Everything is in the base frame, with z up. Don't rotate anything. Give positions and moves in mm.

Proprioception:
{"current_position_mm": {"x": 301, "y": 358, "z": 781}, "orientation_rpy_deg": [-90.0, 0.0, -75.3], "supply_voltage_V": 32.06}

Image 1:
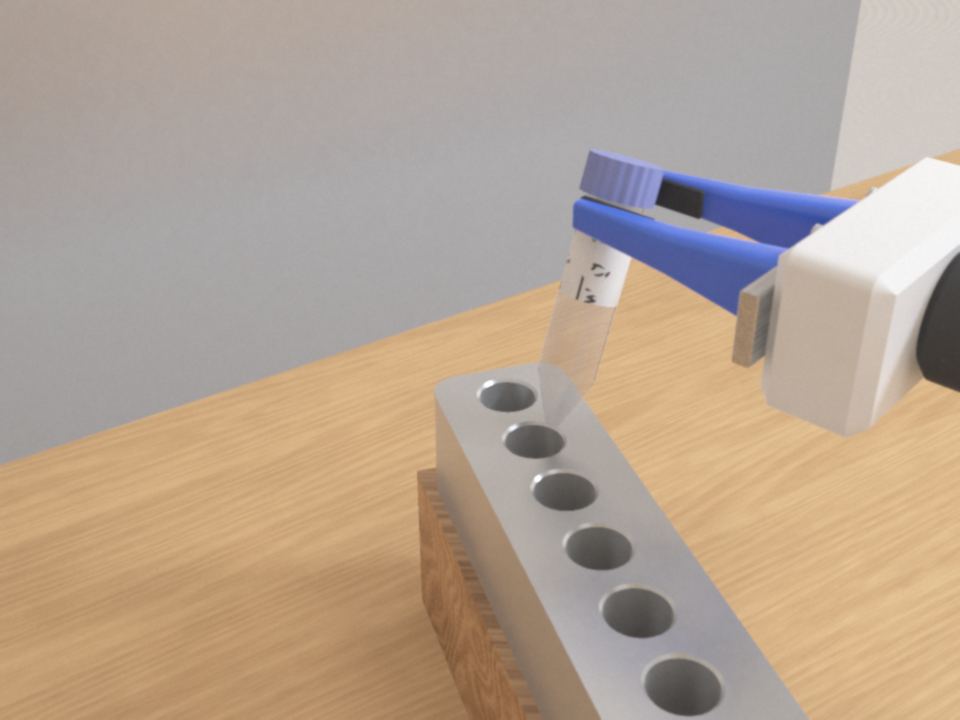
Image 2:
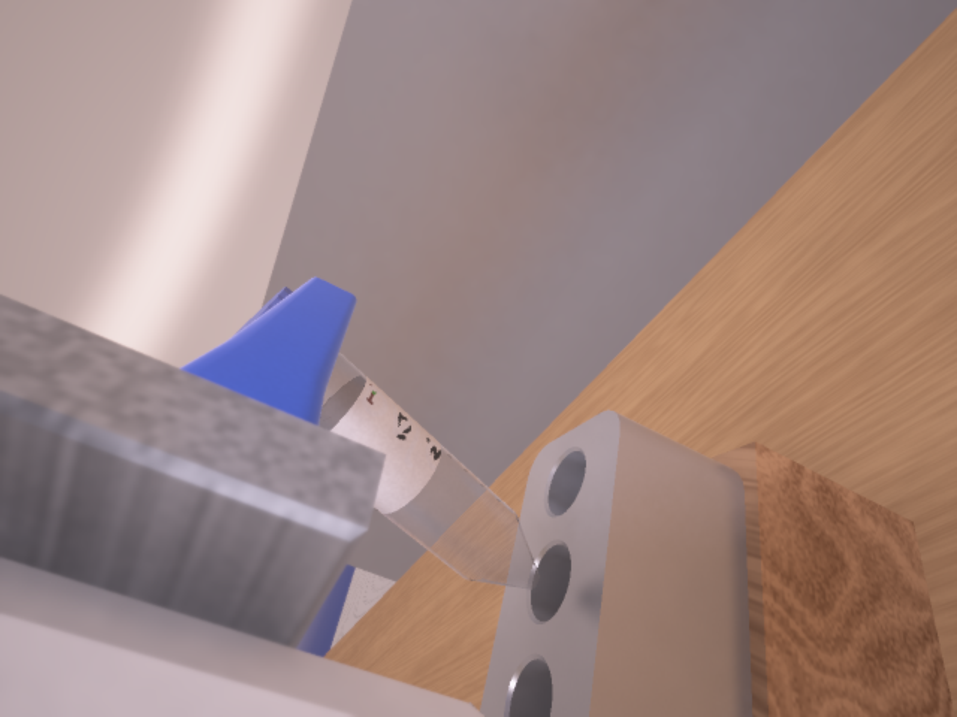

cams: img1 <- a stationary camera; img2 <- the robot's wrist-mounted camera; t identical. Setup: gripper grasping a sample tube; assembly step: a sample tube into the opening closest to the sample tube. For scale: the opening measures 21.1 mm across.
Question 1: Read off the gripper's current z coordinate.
781 mm
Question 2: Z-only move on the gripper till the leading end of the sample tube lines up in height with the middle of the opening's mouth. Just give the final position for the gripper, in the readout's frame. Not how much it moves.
{"x": 301, "y": 358, "z": 773}
